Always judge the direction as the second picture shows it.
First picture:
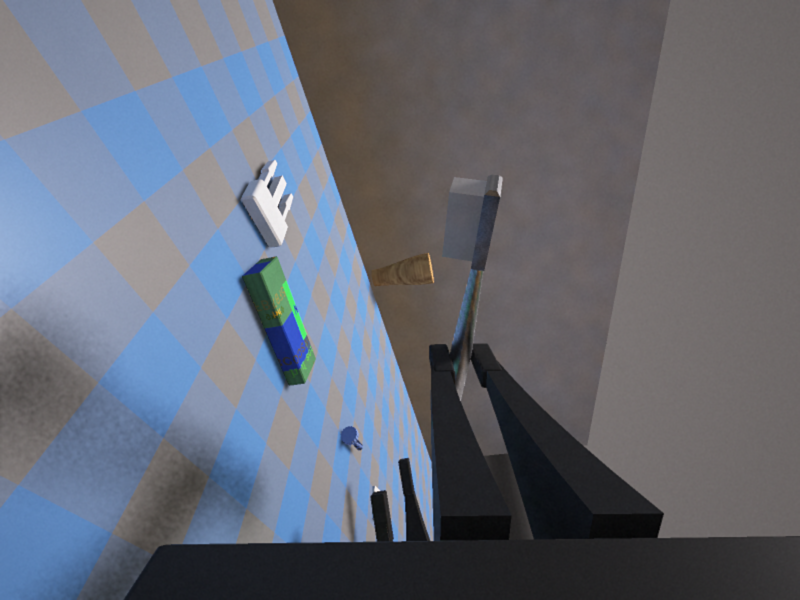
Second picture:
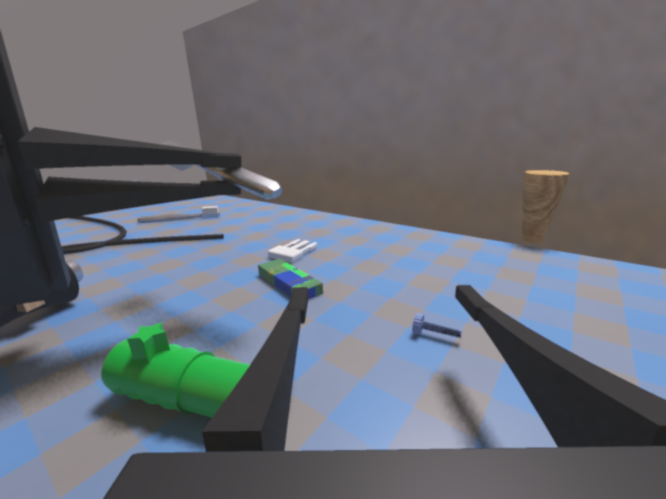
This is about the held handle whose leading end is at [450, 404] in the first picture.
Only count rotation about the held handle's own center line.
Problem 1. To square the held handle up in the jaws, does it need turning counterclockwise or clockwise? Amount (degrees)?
clockwise, 15°
